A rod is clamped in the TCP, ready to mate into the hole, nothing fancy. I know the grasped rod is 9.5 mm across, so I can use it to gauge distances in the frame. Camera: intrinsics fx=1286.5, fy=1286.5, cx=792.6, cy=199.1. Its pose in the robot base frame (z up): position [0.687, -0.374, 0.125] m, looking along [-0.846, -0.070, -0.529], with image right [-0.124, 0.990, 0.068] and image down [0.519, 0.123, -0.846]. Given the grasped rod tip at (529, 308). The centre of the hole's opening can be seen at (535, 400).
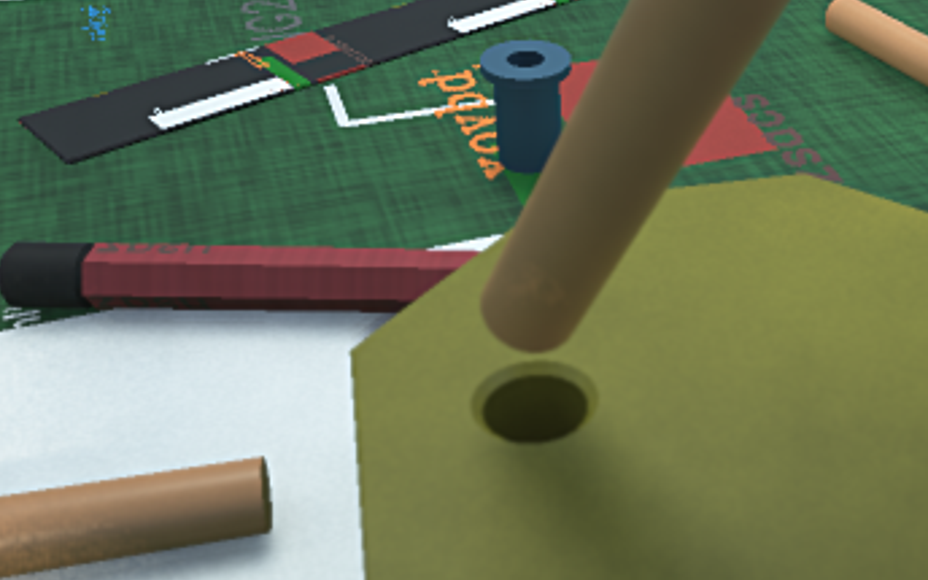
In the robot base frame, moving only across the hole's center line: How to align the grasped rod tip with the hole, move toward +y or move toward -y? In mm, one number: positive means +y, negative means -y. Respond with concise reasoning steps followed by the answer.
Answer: Move to the right ≈ 0.1 mm, along [-0.32, 0.95, 0.00]
Move further from the camera ≈ -0.1 mm, along [-0.95, -0.32, 0.00]
y: 0.1 × 0.95 + -0.1 × -0.32 = 0.1 mm
=> 0.1
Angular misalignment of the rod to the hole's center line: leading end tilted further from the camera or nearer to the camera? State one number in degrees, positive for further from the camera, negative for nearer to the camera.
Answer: 25
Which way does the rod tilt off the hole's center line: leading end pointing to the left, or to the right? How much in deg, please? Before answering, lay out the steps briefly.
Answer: Leading end at (529, 308)
30 mm back along its center line: (633, 128)
If it were straight, that would be at (515, 18)
The difference has a component of 108.1 px to the right
At about 12.58 px/mm, that's 108.1 / 12.58 = 8.6 mm
Its top leans asin(8.6 / 30) = 17° that way, so its leading end points to the left
=> left, 17°
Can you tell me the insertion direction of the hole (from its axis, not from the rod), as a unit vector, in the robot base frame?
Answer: [0.00, 0.00, -1.00]
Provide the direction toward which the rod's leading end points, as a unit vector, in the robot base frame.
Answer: [-0.30, -0.40, -0.87]
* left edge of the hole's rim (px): (481, 404)
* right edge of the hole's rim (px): (588, 396)
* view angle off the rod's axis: 32°
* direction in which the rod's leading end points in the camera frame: [-0.42, 0.53, 0.74]
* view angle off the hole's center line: 49°
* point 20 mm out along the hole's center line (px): (527, 234)
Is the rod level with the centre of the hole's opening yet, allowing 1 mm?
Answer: no
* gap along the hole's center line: 11.5 mm
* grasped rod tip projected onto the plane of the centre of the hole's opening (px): (534, 400)
